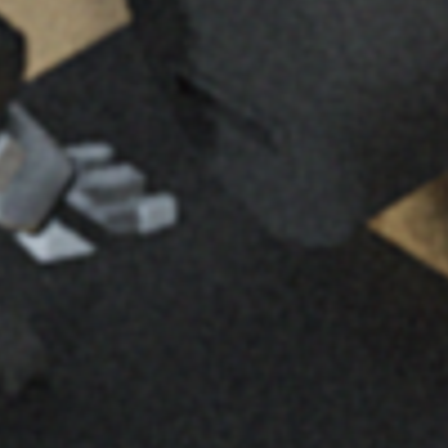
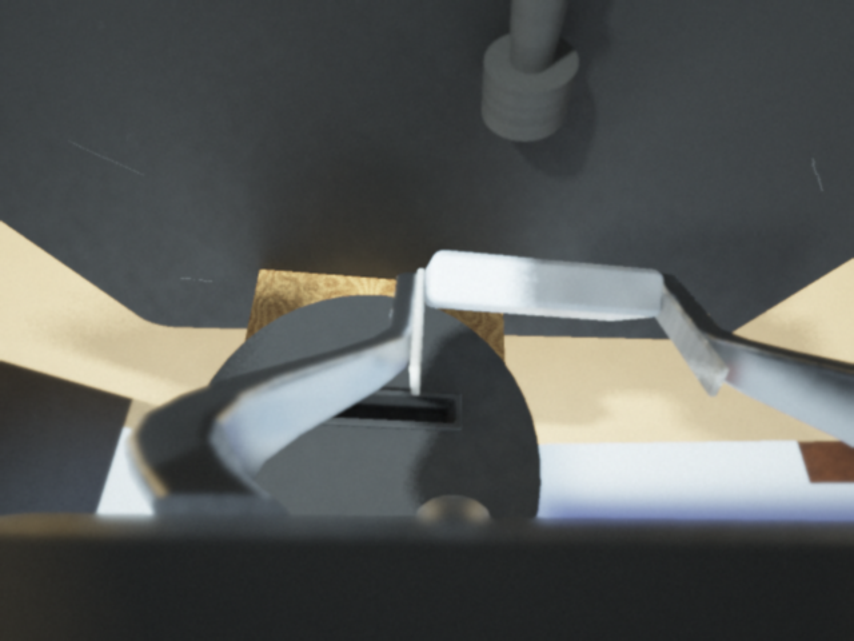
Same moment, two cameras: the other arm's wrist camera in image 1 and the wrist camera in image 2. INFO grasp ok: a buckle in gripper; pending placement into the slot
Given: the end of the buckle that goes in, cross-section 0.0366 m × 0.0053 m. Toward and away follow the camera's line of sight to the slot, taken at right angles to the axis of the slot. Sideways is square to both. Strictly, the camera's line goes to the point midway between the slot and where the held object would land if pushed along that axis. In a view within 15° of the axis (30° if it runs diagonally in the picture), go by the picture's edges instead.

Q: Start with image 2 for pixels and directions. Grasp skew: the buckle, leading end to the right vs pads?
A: No
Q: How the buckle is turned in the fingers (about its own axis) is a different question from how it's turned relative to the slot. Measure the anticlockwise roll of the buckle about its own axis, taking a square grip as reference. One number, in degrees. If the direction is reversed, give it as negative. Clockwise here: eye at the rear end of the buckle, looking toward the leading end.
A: -3
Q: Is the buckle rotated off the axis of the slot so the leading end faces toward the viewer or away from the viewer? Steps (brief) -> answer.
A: Leading end at (500, 301)
30 mm back along its center line: (545, 286)
If it were straight, that would be at (543, 228)
The difference has a component of 45.9 px toward the viewer
At about 4.6 px/mm, that's 45.9 / 4.6 = 10.0 mm
Its rear end leans asin(10.0 / 30) = 19° that way, so its leading end points away from the viewer
=> Away
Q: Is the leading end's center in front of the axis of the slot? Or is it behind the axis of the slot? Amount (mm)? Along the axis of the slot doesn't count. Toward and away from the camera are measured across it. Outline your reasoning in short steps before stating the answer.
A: Image 2: leading end at (500, 301), slot at (378, 407)
Image 1: leading end at (136, 182), slot at (223, 110)
Let g be the gap along the axis, d the offset away from image 2's camera, and s the offset to the right in image 2
s ≈ 17.6 mm
In image 2 it looks 25.2 mm out along the axis: 0.22 g + 0.91 d - 0.37 s = 25.2
In image 1 it looks 24.8 mm out along the axis: 0.93 g + 0.3 d + 0.22 s = 24.8
Solving: g = 12.2 mm, d = 31.9 mm
=> Behind, 31.9 mm
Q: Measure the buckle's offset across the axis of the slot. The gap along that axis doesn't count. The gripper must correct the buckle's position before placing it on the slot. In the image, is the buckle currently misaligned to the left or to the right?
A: To the right
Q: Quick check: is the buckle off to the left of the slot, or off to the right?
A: It's off to the right.
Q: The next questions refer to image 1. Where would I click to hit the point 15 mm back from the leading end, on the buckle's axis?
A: (77, 192)
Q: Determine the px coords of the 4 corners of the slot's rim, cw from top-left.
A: (172, 68), (273, 131), (279, 156), (178, 92)
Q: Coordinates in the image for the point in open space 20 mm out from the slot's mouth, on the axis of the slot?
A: (140, 156)
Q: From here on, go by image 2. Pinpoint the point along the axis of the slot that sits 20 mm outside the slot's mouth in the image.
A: (379, 384)
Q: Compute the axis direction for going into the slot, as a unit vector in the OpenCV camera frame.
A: [-0.12, 0.42, 0.90]
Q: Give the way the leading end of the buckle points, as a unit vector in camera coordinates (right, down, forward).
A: [-0.11, 0.07, 0.99]
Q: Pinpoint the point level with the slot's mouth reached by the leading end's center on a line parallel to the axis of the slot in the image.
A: (489, 321)
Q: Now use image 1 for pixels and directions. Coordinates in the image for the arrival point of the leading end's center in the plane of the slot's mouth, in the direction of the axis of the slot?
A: (181, 157)
